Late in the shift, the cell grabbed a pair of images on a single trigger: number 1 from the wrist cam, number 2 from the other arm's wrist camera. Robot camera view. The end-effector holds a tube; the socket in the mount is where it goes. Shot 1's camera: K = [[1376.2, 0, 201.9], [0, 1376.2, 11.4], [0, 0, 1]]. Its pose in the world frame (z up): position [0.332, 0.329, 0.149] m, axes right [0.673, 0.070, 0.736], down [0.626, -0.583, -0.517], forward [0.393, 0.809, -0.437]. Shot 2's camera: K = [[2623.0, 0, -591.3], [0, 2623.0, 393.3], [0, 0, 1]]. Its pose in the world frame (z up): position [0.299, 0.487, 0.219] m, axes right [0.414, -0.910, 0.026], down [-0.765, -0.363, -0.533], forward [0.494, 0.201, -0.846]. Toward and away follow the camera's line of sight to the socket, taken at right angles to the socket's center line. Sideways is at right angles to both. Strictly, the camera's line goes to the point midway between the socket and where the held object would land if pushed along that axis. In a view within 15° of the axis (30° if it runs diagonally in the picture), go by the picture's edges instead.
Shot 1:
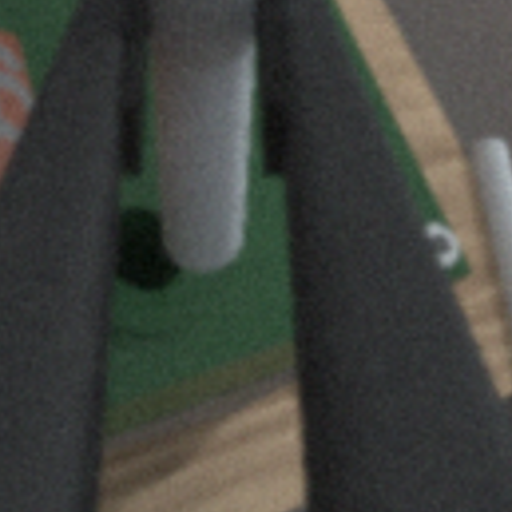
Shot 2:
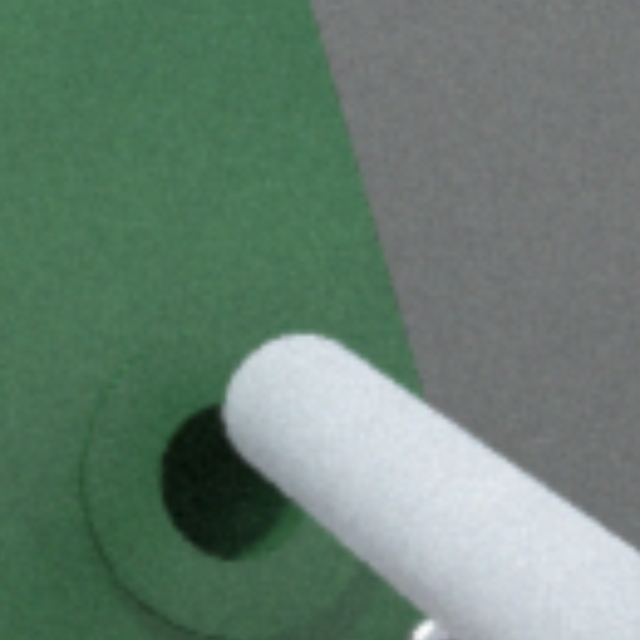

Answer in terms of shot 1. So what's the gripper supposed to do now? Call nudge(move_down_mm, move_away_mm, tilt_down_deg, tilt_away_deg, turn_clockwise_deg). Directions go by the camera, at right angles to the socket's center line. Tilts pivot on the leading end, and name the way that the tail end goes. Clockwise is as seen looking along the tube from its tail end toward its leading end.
nudge(-4.2, -3.6, 18, 16, 0)
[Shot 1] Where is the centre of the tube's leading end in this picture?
[202, 234]
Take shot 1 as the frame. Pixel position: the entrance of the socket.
[143, 248]
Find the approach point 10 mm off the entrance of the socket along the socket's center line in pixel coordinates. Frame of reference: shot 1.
[171, 221]
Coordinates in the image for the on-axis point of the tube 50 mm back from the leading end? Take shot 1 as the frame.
[202, 44]
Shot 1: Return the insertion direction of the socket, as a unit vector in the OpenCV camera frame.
[-0.41, 0.50, 0.77]
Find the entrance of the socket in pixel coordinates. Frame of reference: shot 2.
[234, 481]
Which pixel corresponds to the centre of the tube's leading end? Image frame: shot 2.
[295, 404]
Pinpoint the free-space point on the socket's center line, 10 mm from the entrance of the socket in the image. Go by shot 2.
[296, 472]
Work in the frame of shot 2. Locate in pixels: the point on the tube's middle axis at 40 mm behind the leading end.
[545, 599]
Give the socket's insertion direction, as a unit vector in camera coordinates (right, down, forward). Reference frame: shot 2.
[-0.16, 0.11, 0.98]
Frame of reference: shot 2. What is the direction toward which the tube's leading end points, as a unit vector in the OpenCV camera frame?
[-0.07, -0.30, 0.95]
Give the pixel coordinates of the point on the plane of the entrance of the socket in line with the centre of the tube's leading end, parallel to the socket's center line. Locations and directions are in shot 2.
[245, 414]
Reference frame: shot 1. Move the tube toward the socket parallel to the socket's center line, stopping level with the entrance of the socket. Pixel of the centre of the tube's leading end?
[179, 255]
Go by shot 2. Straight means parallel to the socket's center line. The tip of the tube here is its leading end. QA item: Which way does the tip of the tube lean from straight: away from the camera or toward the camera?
The tip leans 9° away from the camera.
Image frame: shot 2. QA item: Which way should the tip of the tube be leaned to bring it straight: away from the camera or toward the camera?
The tip should be leaned 9° toward the camera.
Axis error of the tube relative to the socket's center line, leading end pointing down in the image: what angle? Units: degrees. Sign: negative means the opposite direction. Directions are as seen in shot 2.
-22
